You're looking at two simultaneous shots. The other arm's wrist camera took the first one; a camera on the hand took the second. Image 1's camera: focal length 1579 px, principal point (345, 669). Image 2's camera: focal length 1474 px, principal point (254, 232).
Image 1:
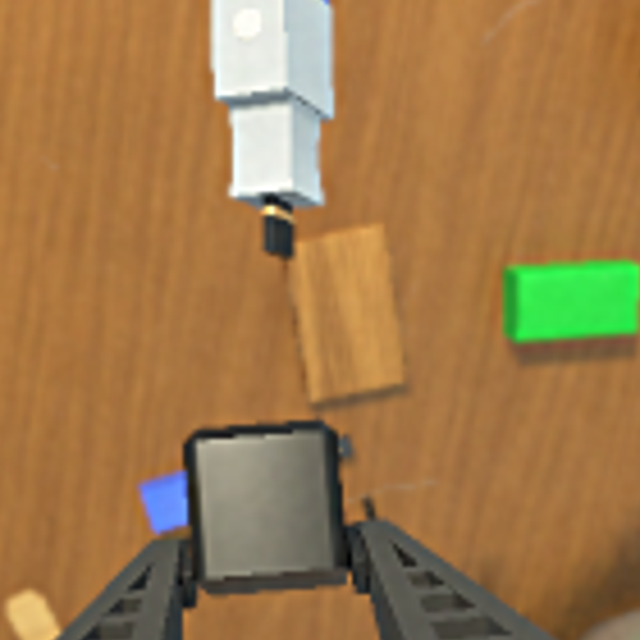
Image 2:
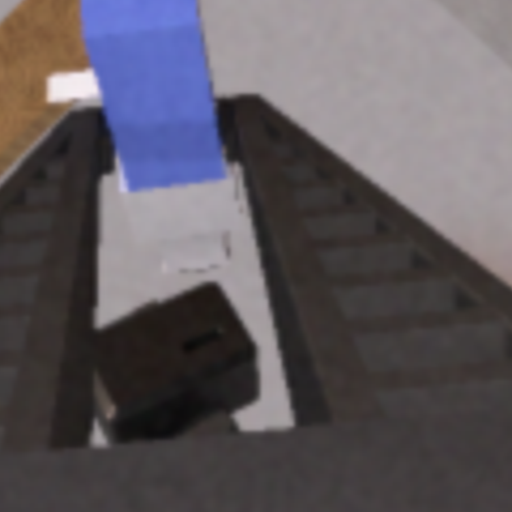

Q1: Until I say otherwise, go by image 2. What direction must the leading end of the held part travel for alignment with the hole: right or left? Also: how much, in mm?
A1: Left, 0.5 mm
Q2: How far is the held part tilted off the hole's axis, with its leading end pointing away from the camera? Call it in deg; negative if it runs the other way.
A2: 5.1
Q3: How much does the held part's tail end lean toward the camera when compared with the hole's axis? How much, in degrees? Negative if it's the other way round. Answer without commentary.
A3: 5.1
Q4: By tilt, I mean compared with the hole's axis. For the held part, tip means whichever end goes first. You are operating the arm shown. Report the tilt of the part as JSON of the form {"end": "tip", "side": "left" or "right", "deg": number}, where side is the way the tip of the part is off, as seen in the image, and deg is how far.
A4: {"end": "tip", "side": "right", "deg": 3.9}
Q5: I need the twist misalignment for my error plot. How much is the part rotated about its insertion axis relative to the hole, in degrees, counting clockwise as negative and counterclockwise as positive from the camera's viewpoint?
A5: -21.7°
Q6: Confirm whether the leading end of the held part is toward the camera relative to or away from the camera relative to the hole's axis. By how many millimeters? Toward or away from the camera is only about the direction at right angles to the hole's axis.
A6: Toward, 1.1 mm
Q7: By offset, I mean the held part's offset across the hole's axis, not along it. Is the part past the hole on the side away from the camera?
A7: No
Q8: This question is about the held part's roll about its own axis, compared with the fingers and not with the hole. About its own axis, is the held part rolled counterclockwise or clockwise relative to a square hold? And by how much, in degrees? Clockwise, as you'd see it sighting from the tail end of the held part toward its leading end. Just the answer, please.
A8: Counterclockwise, 0.2°
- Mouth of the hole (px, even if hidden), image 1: (283, 448)
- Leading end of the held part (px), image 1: (279, 255)
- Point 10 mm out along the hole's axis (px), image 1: (277, 363)
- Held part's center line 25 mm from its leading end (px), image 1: (273, 35)
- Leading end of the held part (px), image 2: (199, 266)
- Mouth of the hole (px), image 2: (202, 339)
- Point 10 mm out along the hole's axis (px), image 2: (199, 305)
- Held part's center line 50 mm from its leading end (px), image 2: (152, 61)
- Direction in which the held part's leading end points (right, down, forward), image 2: [0.08, 0.49, 0.87]
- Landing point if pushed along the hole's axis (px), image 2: (206, 345)
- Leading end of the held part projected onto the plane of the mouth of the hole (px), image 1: (294, 447)
